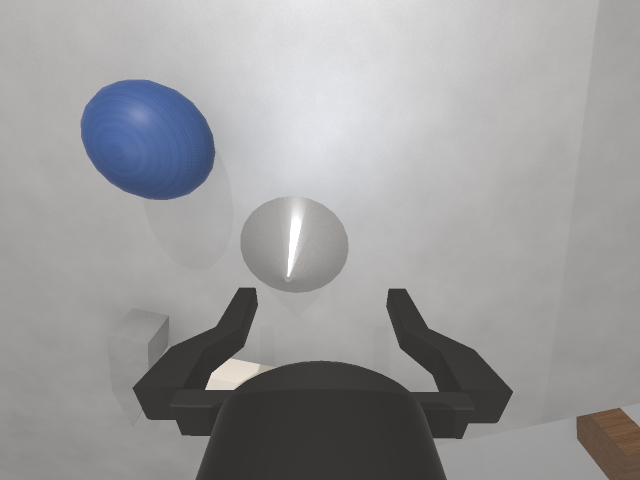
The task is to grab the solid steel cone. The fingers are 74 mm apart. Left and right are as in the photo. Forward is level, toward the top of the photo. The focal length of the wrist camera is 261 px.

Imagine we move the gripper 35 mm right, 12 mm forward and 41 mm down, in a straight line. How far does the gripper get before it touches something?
About 15 mm

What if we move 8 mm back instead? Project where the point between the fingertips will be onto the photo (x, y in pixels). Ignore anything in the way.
[321, 308]

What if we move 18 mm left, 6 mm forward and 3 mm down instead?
[290, 286]
